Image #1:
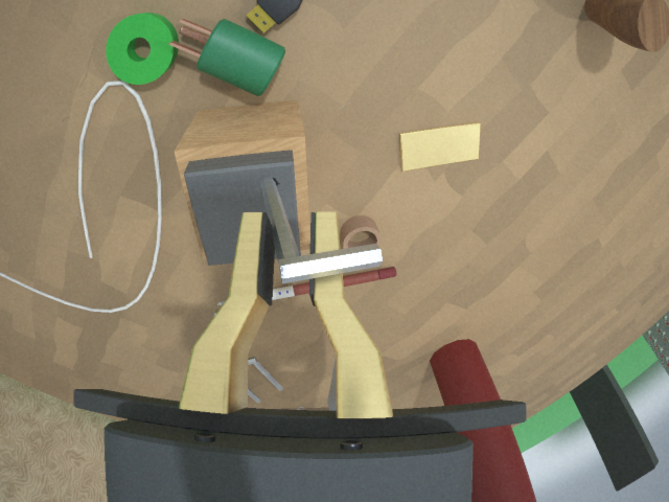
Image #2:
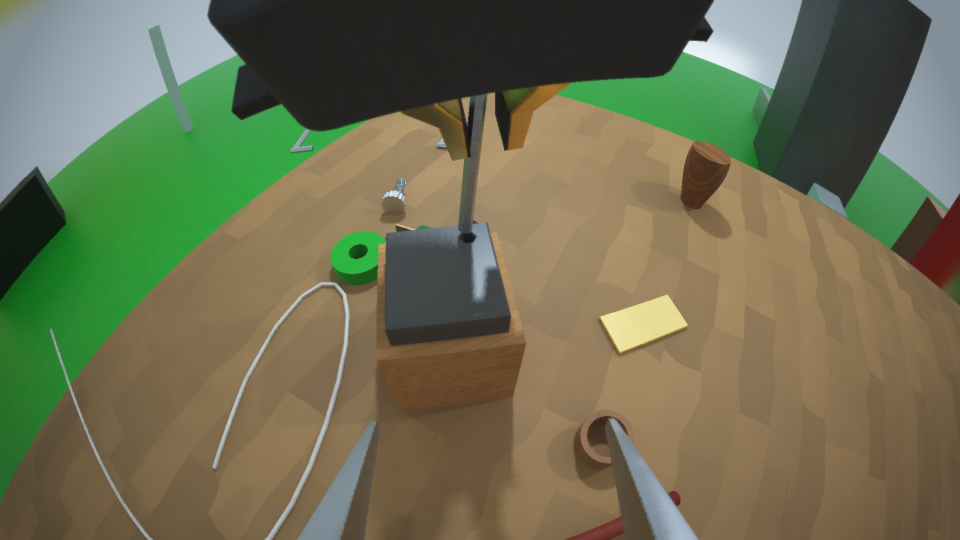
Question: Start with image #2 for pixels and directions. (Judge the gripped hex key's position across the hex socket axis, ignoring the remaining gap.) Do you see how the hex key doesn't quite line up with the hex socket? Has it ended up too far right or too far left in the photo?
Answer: It's ended up too far left.
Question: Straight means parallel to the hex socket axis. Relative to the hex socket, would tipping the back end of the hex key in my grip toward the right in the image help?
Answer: No
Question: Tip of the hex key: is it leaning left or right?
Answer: Left.
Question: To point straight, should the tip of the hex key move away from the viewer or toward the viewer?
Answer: away
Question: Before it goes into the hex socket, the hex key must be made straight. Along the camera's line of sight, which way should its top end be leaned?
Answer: Toward the camera
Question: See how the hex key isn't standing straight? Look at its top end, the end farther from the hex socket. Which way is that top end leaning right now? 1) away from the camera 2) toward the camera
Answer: 1
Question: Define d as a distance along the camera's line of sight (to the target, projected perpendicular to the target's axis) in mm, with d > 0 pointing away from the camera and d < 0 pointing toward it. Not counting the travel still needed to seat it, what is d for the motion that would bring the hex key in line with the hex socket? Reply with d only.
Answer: -2
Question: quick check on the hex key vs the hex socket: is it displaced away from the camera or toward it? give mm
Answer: away from the camera, 2 mm
